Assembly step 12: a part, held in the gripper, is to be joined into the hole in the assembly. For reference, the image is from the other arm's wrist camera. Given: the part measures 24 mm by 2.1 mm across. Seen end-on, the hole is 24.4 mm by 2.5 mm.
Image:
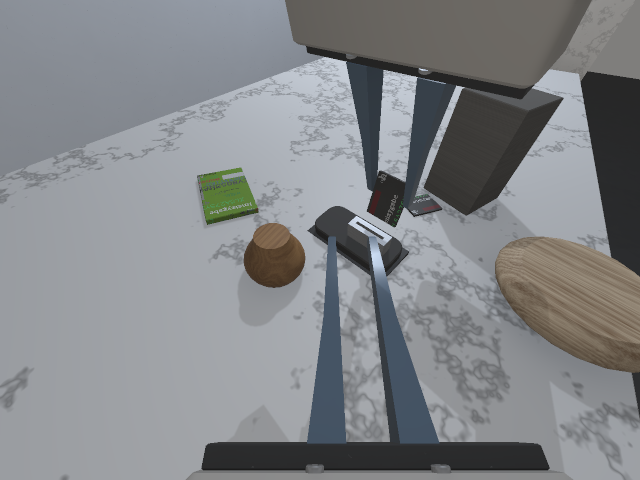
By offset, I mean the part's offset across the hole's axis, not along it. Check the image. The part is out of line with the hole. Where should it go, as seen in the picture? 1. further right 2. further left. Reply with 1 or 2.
2
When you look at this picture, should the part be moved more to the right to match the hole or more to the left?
left
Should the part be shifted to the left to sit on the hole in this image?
Yes
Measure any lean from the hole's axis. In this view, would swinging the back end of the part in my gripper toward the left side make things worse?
No
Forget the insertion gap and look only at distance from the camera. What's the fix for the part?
Move it toward the camera.
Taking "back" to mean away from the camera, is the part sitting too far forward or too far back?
too far back
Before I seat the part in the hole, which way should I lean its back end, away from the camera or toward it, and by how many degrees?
Toward the camera, by 14.7 degrees.
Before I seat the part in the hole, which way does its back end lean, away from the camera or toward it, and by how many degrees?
Away from the camera, by 14.7 degrees.
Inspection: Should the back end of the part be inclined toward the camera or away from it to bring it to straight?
The back end should be inclined 14.7° toward the camera.
